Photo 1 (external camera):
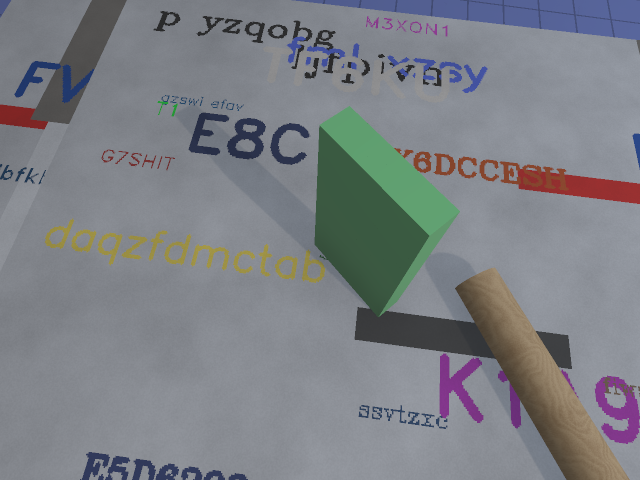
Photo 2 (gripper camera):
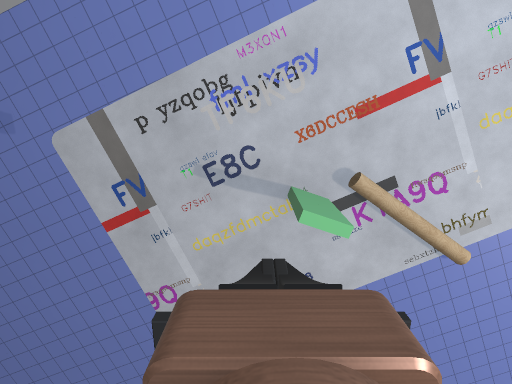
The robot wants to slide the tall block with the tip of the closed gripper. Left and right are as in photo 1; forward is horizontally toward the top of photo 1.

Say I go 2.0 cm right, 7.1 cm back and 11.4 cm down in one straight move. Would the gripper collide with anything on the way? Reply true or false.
false
